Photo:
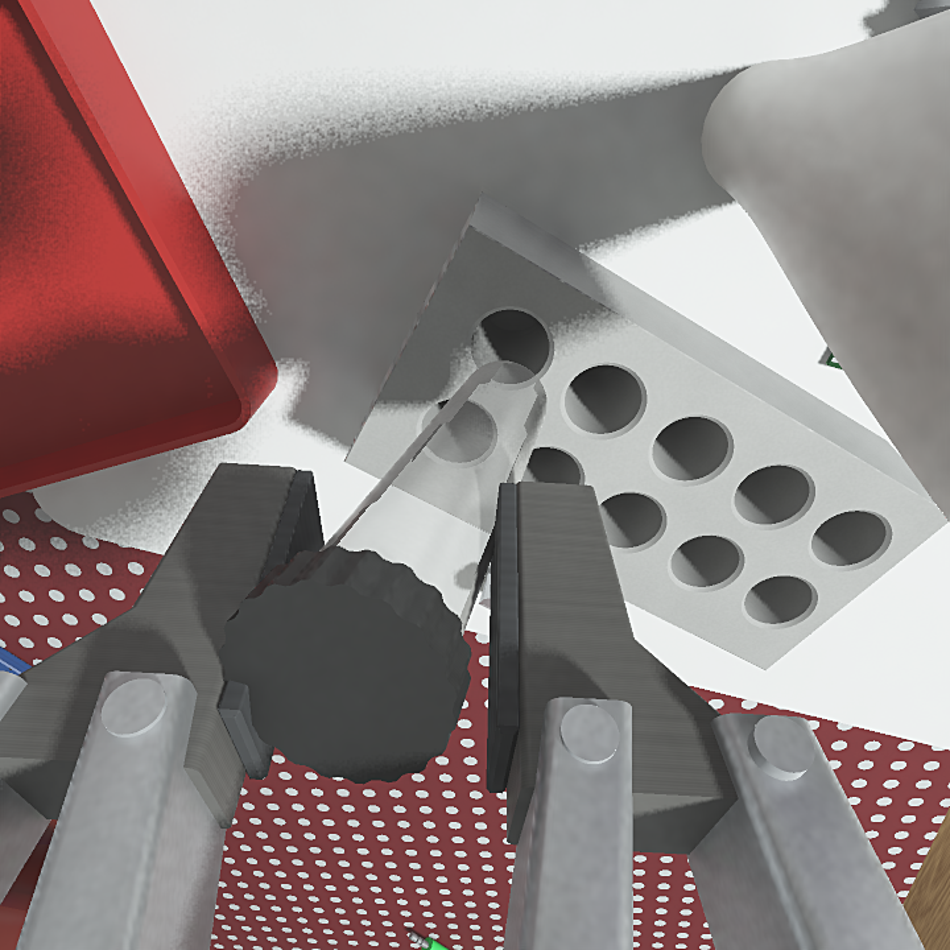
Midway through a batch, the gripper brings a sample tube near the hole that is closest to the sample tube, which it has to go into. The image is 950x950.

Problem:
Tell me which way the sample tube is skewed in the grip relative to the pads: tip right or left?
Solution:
Right
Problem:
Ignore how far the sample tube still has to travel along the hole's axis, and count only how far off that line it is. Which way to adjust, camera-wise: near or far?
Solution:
Near.
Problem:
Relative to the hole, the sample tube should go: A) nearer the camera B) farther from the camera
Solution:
A
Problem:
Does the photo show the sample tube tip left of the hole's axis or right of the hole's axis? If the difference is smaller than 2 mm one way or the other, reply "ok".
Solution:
ok
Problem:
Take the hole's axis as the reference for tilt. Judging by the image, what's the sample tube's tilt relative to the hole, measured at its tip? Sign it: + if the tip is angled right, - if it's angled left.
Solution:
8.2°
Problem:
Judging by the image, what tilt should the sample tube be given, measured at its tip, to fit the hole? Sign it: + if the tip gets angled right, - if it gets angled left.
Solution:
-8.2°
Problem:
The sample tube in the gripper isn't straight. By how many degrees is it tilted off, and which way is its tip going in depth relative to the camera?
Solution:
8.5°, tip away from the camera
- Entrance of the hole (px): (509, 349)
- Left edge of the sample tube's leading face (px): (467, 396)
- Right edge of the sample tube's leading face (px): (543, 406)
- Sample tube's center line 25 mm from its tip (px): (477, 447)
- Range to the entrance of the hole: 14.9 cm
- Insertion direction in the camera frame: [0.08, -0.53, 0.84]
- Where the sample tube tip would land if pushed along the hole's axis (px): (509, 353)
